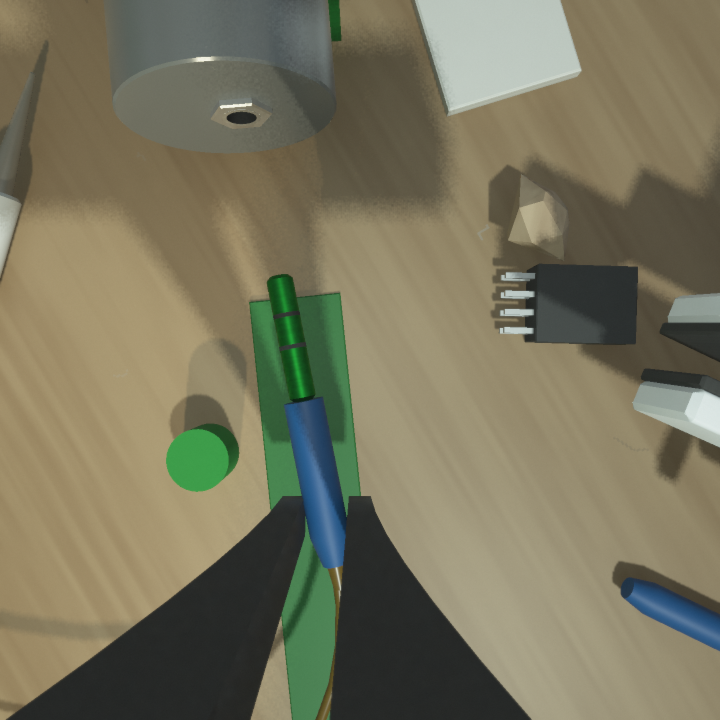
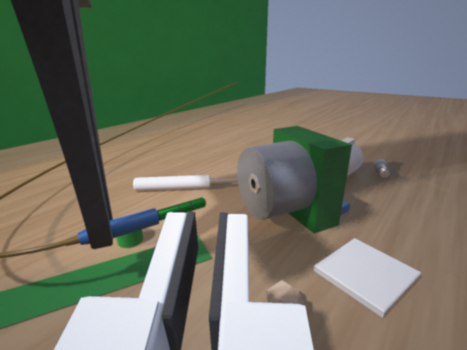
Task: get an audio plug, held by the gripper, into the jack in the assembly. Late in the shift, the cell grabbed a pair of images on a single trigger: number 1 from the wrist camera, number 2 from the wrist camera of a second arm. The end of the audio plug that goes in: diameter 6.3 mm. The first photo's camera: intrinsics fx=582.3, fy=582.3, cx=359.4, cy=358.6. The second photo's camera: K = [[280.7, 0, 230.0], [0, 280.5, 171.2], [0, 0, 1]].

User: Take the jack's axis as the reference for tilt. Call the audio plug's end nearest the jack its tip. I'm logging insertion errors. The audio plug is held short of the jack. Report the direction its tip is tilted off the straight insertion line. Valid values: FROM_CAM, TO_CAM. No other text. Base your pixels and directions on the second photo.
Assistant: FROM_CAM
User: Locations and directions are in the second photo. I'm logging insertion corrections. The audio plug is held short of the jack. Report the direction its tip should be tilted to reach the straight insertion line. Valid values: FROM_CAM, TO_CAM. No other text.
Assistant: TO_CAM
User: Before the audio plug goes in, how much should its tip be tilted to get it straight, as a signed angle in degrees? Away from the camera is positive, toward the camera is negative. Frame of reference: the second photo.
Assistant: -5.4°
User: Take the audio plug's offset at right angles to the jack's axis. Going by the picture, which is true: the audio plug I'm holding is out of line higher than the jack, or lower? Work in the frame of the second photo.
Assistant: lower
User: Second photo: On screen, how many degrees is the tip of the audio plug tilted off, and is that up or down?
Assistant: 3.2°, up
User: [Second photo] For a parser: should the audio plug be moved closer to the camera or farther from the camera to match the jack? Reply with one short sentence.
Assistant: It should be moved farther from the camera.
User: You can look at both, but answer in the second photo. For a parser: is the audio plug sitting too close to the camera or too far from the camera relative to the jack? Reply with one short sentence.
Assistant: It is too close to the camera.
